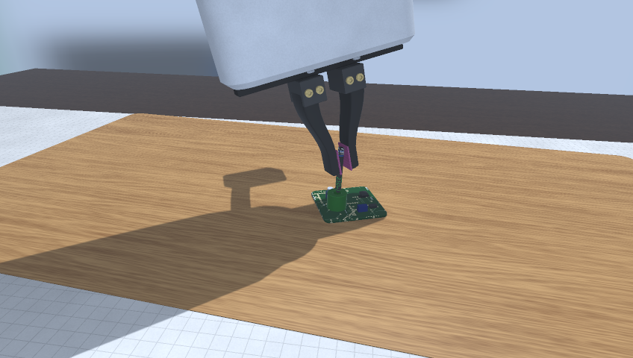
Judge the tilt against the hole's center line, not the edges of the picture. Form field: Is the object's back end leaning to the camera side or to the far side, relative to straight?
The back end leans 5° to the far side.
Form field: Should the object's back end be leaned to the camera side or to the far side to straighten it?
The back end should be leaned 5° to the camera side.
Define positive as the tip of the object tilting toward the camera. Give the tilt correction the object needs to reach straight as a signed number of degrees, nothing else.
-5
